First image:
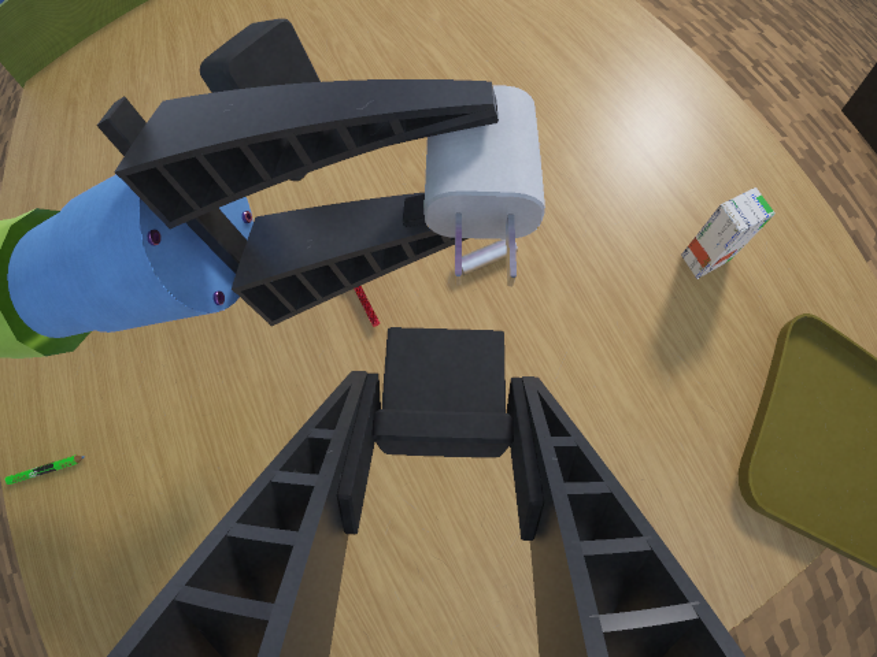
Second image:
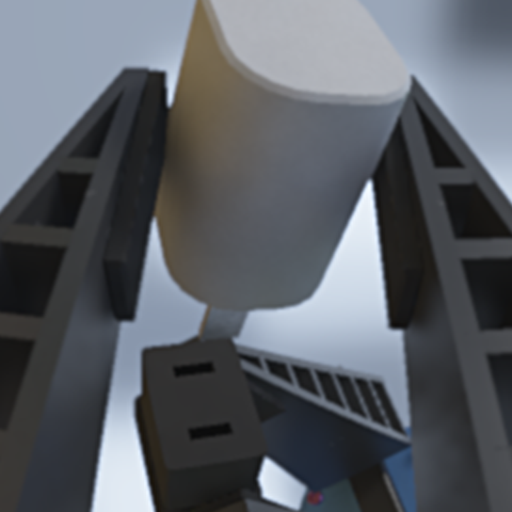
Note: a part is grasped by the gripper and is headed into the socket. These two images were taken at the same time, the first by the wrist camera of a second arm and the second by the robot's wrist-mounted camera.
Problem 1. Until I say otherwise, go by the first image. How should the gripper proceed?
Swing the part's rear end 8° to the far side, pivoting on its tip. Shift the part 9 mm left and 2 mm to the far side. Then slide it straight in.
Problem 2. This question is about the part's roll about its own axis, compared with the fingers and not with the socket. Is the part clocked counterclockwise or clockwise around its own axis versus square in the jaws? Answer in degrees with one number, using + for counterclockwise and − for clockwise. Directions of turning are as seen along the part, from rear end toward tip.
16
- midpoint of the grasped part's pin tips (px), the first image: [485, 281]
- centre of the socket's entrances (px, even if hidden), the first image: [445, 344]
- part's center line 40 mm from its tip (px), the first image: [482, 145]
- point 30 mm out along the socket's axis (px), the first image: [448, 234]
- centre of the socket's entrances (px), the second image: [201, 399]
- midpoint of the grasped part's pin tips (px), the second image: [209, 304]
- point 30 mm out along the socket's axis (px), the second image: [215, 291]
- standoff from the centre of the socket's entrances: 15 mm
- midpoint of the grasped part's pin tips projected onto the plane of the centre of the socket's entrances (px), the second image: [203, 356]
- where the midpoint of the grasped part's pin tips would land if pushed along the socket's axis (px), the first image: [485, 341]
